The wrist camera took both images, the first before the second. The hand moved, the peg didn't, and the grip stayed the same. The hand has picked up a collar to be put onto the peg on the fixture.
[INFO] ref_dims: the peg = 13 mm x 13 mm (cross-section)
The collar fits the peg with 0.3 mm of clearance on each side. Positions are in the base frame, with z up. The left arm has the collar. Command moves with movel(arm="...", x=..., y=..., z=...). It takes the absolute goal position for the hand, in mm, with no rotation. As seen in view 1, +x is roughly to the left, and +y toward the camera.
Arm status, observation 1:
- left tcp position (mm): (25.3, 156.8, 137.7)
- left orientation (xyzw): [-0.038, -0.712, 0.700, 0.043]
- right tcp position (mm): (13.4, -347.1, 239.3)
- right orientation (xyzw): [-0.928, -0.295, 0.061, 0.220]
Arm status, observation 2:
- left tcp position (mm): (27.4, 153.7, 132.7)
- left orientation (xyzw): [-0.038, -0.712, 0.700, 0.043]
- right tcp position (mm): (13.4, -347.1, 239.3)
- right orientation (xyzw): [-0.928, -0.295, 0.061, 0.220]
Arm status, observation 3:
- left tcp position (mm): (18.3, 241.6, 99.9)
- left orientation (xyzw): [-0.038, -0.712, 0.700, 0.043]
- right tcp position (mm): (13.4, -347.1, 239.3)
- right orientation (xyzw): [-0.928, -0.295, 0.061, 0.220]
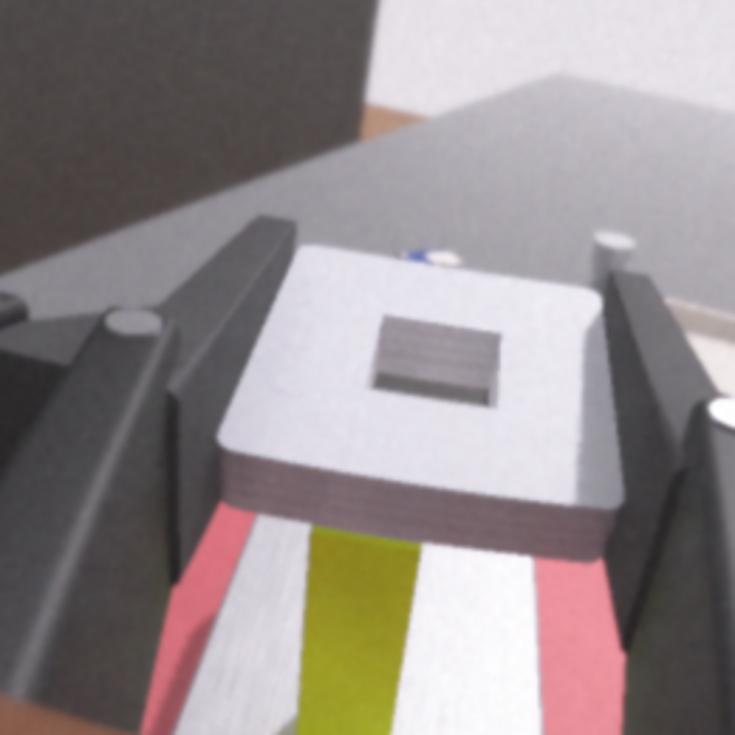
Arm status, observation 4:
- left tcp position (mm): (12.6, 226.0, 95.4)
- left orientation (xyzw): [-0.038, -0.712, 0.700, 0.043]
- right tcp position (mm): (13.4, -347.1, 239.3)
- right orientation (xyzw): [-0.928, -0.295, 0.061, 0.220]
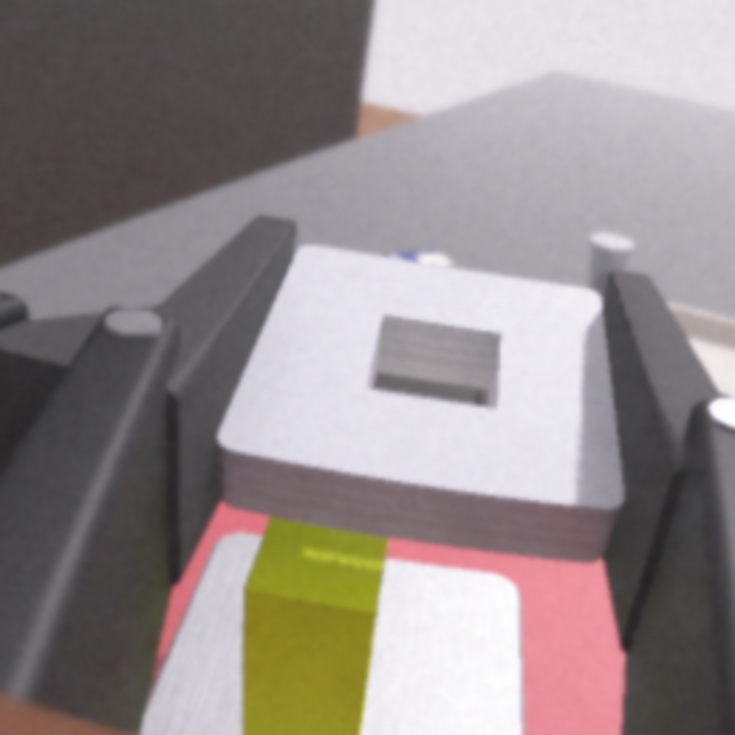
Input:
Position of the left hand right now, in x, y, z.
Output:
(12.6, 226.0, 95.4)
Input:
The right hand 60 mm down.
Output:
movel(arm="right", x=13.4, y=-347.1, z=179.3)
